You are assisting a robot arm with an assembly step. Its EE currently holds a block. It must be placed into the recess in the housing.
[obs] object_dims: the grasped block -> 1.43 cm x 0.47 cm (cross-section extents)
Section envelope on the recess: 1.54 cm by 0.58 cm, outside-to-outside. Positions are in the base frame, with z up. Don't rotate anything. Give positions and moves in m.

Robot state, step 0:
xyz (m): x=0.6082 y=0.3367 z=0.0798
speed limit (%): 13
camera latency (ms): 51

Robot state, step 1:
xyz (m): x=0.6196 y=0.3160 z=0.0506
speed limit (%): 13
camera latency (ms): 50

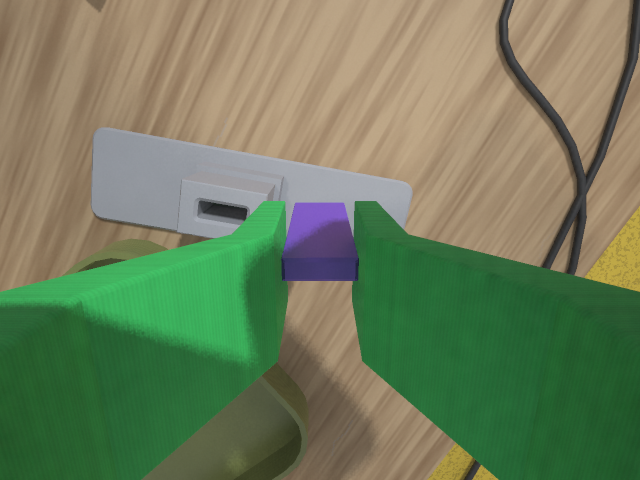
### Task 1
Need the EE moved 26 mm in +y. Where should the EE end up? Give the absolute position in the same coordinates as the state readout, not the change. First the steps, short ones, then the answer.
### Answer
Now at x=0.6196 y=0.3160 z=0.0506
Move by x=0.0000 y=0.0260 z=0.0000
x: 0.6196 + 0.0000 = 0.6196
y: 0.3160 + 0.0260 = 0.3420
z: 0.0506 + 0.0000 = 0.0506
=> x=0.6196 y=0.3420 z=0.0506
